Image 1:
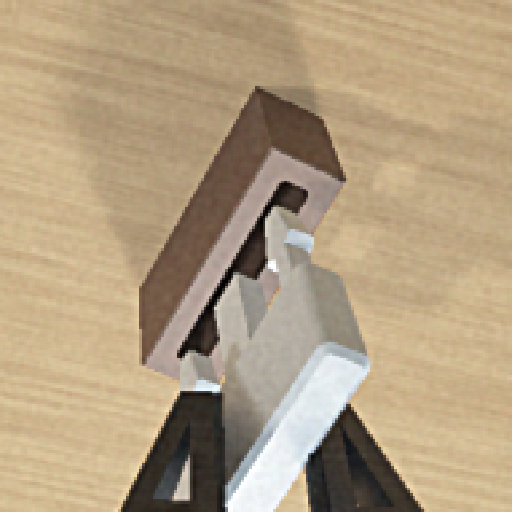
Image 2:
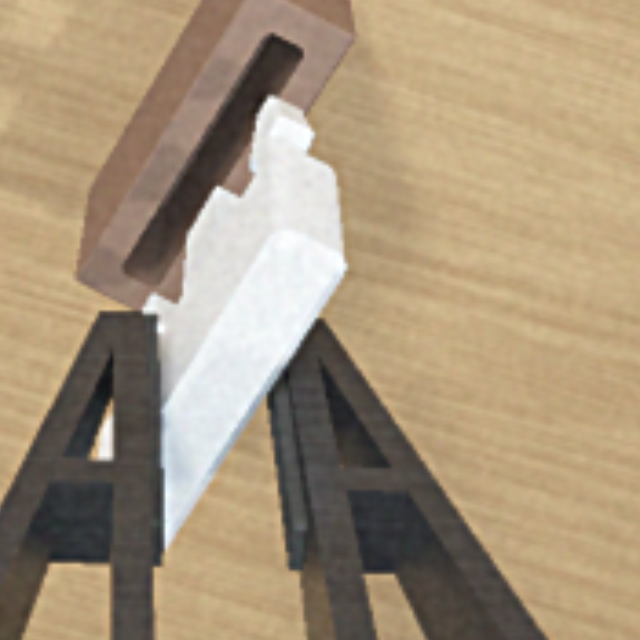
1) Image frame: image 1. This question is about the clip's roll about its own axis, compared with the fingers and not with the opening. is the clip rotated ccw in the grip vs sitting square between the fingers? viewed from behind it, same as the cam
no
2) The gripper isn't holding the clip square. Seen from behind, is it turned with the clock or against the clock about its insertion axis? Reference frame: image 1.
It's turned with the clock.
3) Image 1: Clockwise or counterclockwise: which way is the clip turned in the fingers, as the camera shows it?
clockwise
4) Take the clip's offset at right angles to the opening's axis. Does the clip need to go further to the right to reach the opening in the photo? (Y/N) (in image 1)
Y
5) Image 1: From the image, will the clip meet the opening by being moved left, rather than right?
No
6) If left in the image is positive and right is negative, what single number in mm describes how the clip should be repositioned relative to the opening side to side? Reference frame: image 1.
-0.9 mm
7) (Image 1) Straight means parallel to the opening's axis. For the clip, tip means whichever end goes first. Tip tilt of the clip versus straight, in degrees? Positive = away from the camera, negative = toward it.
-2°
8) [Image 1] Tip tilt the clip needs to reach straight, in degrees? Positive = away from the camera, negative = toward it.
+2°
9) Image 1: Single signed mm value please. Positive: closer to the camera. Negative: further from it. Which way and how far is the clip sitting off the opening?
2.3
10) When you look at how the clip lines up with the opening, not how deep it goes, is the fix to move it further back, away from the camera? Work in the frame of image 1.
Yes
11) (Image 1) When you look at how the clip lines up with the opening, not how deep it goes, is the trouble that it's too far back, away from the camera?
No
